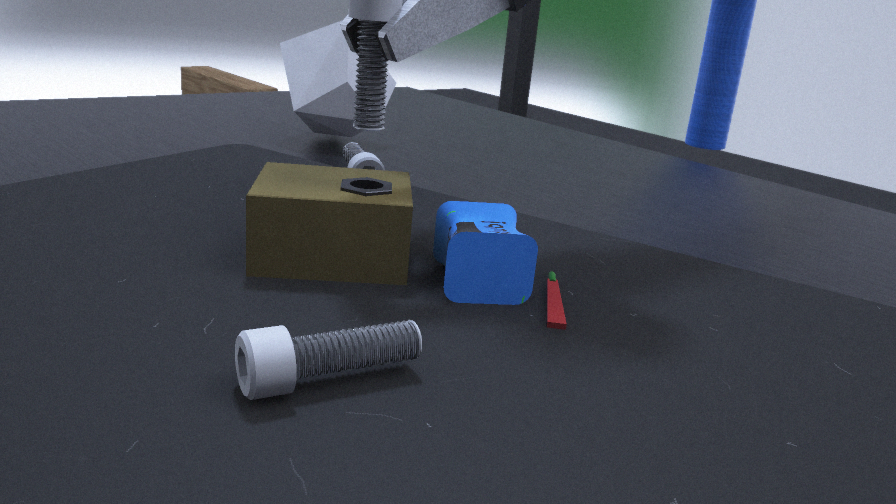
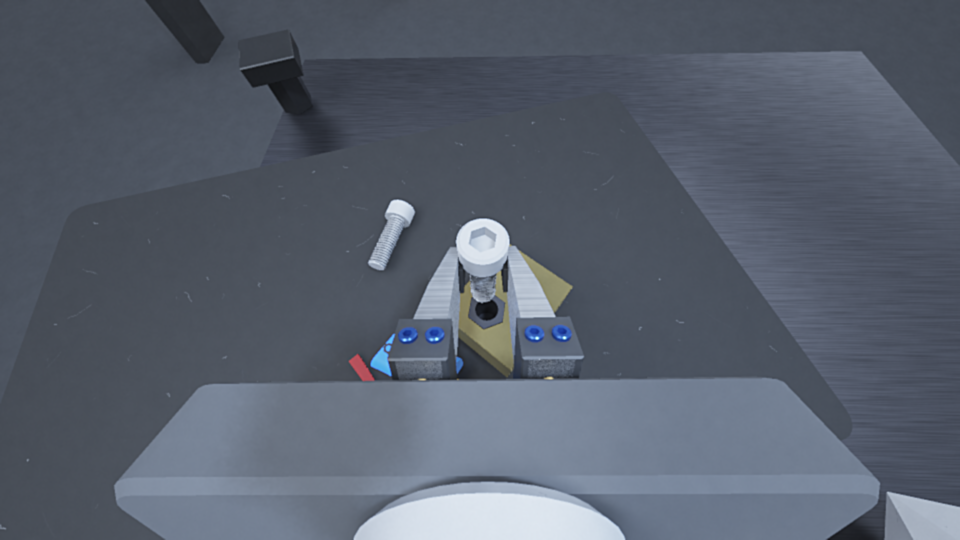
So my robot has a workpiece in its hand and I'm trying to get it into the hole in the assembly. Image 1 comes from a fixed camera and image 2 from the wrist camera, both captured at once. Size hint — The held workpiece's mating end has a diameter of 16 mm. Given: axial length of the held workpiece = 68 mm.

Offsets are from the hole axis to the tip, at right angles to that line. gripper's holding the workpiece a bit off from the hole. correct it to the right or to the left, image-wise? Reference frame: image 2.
to the right
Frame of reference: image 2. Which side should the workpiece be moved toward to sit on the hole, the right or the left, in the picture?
right
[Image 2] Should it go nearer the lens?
Yes
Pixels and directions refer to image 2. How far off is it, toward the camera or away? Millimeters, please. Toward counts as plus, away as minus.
-2.8 mm
